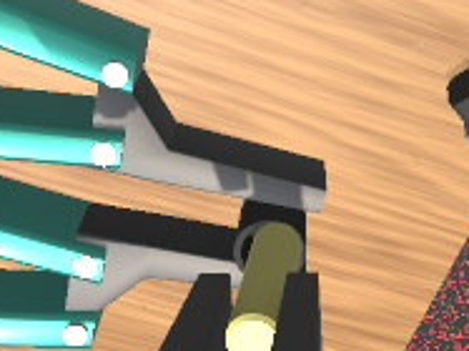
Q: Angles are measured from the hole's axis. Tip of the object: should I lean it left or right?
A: Left.
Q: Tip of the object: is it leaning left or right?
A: Right.
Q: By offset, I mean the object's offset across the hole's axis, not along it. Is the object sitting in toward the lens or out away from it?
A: in
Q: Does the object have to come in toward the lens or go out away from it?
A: out
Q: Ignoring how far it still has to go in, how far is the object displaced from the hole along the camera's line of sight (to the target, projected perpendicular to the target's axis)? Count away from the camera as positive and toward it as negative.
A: -2 mm
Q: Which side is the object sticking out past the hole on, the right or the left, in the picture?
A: right
